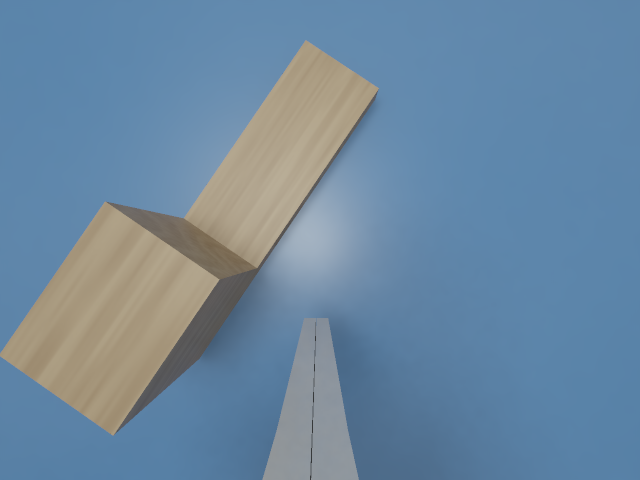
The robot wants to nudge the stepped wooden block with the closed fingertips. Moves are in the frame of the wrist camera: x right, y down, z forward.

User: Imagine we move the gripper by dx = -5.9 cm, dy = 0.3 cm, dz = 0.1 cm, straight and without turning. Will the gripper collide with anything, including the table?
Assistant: Yes

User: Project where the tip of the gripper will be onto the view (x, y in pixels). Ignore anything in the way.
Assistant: [144, 344]

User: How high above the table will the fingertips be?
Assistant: 1.9 cm

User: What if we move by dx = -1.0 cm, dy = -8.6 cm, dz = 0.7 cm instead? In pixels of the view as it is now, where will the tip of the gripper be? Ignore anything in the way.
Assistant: [289, 92]
